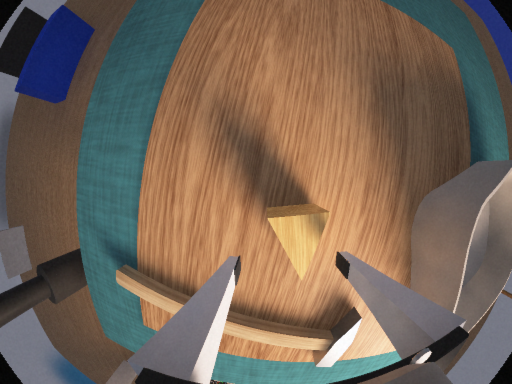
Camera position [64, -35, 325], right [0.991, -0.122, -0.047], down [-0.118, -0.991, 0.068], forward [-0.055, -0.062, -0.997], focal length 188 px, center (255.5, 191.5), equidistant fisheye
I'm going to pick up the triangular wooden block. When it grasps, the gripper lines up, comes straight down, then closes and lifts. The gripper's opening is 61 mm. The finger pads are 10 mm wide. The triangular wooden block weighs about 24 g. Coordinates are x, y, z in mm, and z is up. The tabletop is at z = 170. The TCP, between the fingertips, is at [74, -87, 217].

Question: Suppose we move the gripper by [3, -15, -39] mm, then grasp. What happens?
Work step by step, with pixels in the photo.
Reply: Open fingertips: [253, 259] and [323, 255]
Their height above the table: 9 mm
Way in: clear.
The fingers overlap it by 35 mm from their tips.
Width at the pads: 5 mm
Once gripped, the pads press on it about 25° from head-on.
Weight: about 24 g
Center of mass: [295, 230], 27 mm horizontally from the middle of where it's gripped
The pads can hold that.
Answer: It's held firmly, and lifts cleanly.
